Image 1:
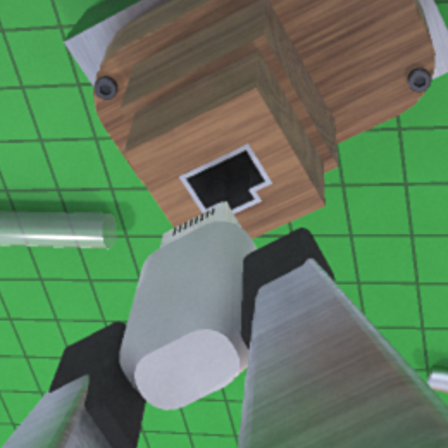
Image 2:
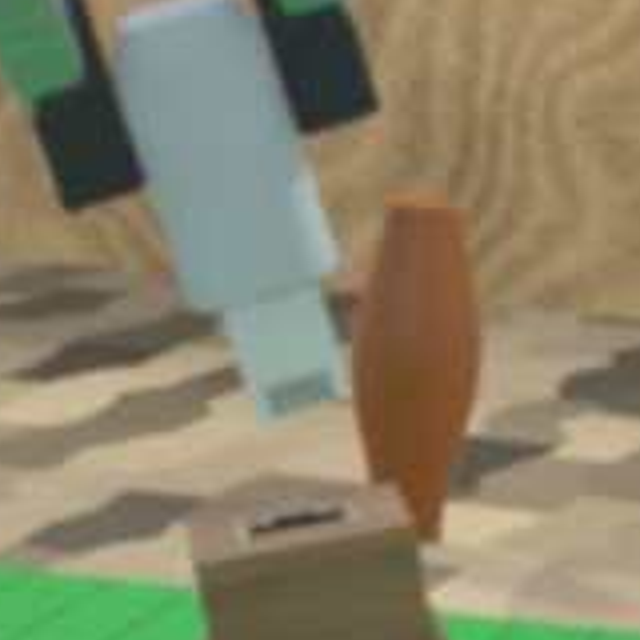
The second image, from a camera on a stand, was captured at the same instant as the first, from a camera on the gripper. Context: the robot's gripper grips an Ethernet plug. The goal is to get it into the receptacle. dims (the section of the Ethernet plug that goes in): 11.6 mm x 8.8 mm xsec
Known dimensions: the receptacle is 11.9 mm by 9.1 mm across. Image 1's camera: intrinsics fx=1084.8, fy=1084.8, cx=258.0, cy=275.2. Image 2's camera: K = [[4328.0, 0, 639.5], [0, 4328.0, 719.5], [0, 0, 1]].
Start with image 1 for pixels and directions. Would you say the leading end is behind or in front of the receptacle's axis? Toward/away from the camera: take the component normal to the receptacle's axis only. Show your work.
Image 1: leading end at (204,234), receptacle at (225,180)
Image 2: leading end at (302,401), receptacle at (296,523)
Let g be the gap along the axis, d the offset away from image 1's camera, and s the offset to the right in image 1
s ≈ -2.3 mm
In image 1 it looks 9.1 mm out along the axis: 0.48 g + 0.88 d + 0.01 s = 9.1
In image 2 it looks 13.9 mm out along the axis: 0.98 g + 0.17 d + 0.11 s = 13.9
Solving: g = 14.0 mm, d = 2.7 mm
Final answer: behind
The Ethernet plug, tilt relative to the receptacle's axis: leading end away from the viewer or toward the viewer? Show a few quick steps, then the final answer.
If it were straight, the Ethernet plug would be seen about 32° from end-on
It's seen about 19° from end-on
Its rear end leans 32 - 19 = 13° toward the viewer, so its leading end points away from the viewer
Final answer: away
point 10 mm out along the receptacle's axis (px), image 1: (222,209)
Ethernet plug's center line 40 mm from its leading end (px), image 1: (191,337)
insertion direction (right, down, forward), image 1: [0.03, -0.55, 0.83]
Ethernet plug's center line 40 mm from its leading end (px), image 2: (197,84)
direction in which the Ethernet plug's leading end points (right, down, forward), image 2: [0.26, 0.86, 0.43]
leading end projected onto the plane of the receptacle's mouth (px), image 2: (324,516)
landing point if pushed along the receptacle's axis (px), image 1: (210,191)
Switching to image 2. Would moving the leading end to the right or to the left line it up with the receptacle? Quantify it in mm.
left, 3.4 mm
